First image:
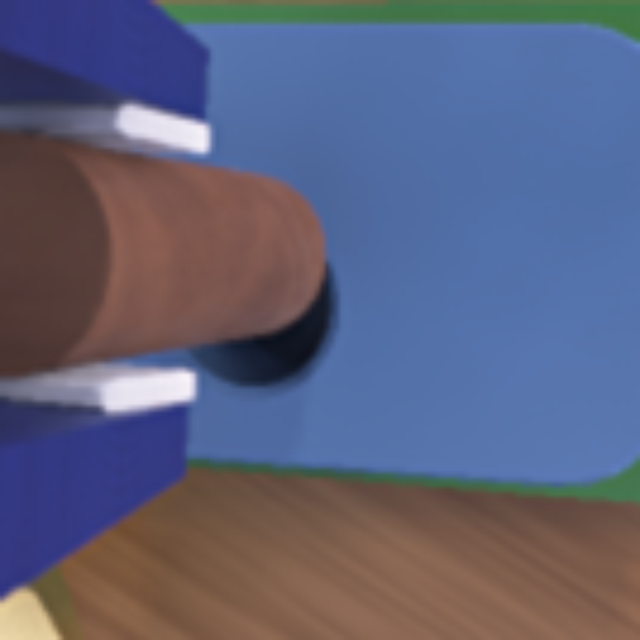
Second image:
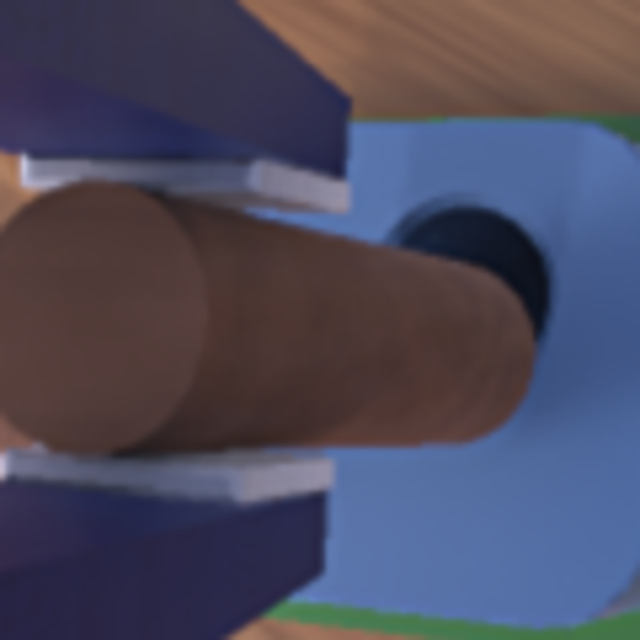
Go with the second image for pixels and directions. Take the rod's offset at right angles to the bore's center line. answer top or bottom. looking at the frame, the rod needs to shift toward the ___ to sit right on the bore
top

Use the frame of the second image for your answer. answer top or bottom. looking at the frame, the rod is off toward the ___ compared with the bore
bottom

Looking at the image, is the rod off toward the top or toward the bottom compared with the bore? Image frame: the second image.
It's off toward the bottom of the image.

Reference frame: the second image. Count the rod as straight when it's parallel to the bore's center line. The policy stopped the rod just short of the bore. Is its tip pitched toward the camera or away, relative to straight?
Its tip is pitched away from the camera.

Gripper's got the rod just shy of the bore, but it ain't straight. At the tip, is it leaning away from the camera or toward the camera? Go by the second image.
Away
